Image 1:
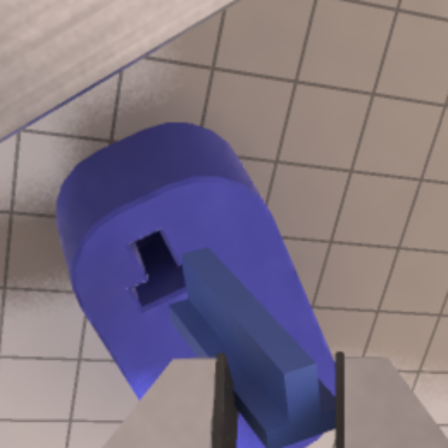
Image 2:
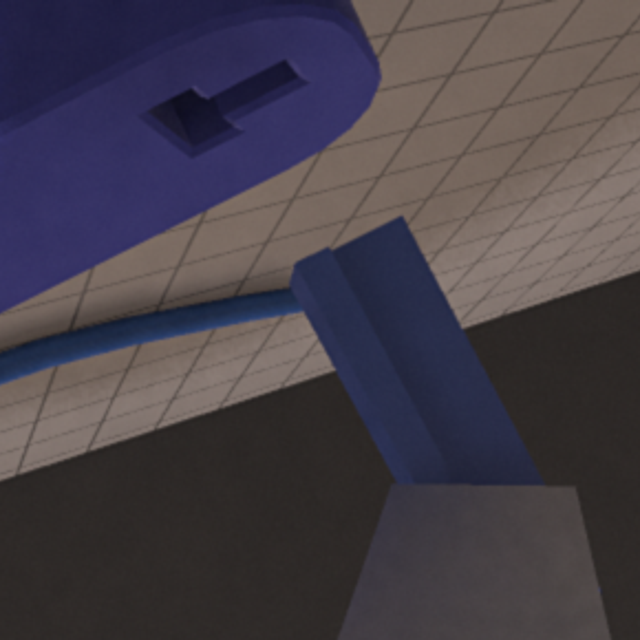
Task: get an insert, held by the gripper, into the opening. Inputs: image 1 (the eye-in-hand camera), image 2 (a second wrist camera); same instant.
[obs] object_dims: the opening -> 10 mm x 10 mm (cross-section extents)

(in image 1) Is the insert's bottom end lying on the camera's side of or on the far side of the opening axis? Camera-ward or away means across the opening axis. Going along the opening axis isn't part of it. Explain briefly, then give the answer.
Image 1: leading end at (199, 282), opening at (159, 267)
Image 2: leading end at (345, 246), opening at (232, 104)
Let g be the gap along the axis, d the offset away from image 1's camera, and s the offset to the right in image 1
s ≈ 4.1 mm
In image 1 it looks 3.5 mm out along the axis: 0.53 g + 0.85 d - 0.02 s = 3.5
In image 2 it looks 12.2 mm out along the axis: 0.92 g + 0.03 d + 0.38 s = 12.2
Solving: g = 11.7 mm, d = -3.1 mm
Final answer: Camera's side
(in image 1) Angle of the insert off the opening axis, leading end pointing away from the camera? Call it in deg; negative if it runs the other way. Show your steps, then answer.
Leading end at (199, 282)
30 mm back along its center line: (295, 394)
If it were straight, that would be at (260, 424)
The difference has a component of 11.8 px towards the camera
At about 6.97 px/mm, that's 11.8 / 6.97 = 1.7 mm
Its tail end leans asin(1.7 / 30) = 3° that way, so its leading end points away from the camera
Final answer: 3
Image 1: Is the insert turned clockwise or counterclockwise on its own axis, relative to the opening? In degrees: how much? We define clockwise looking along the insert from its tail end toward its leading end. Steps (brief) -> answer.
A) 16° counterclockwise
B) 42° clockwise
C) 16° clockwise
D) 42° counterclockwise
Across its leading end, its midline runs from (165, 291) to (232, 273)
Matched to the opening, that would run from (168, 300) to (229, 264)
So it's rolled about 16° clockwise
Final answer: C
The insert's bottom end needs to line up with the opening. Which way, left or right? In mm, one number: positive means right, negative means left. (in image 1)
-4.1
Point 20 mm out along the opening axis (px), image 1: (190, 347)
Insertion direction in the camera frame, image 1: [-0.32, -0.60, 0.73]
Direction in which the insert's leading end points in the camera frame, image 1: [-0.45, -0.50, 0.74]
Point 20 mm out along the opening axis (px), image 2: (348, 355)
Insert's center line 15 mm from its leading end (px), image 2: (441, 425)
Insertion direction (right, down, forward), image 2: [-0.42, -0.91, 0.01]
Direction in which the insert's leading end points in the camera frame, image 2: [-0.47, -0.87, -0.14]
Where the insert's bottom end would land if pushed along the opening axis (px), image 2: (281, 106)
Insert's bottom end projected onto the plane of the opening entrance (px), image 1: (180, 239)
